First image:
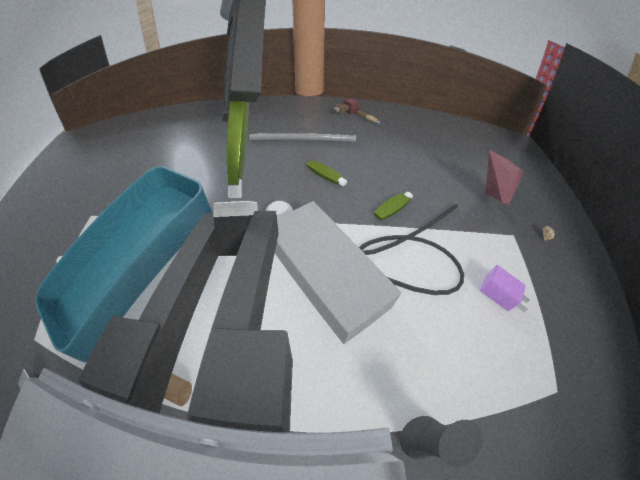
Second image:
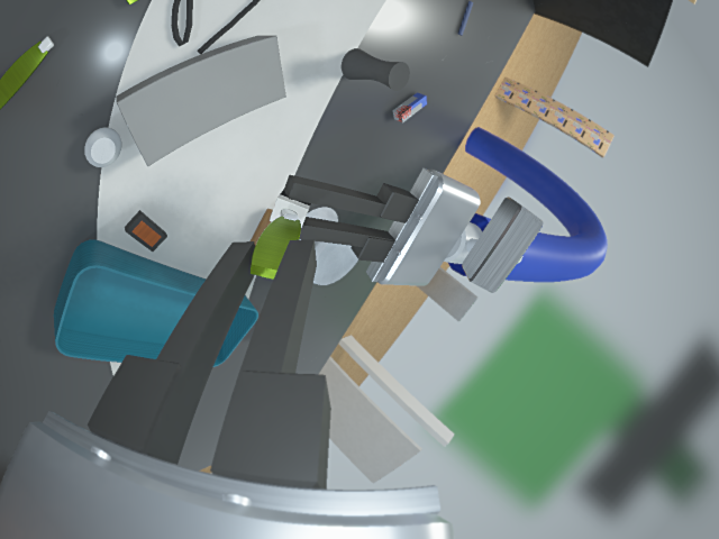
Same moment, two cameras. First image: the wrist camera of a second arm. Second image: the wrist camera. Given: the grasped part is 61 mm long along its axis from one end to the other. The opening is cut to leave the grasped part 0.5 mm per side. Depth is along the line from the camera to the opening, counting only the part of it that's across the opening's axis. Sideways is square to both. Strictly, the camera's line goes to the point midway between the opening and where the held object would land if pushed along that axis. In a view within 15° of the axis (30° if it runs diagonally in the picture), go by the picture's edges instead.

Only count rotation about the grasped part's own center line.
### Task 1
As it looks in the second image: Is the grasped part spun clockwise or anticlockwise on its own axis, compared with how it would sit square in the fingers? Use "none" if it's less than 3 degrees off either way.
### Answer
clockwise
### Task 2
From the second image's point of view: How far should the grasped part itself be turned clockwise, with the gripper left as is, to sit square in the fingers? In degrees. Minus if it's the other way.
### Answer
-16
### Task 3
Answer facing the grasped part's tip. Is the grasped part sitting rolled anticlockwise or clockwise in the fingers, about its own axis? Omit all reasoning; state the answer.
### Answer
anticlockwise
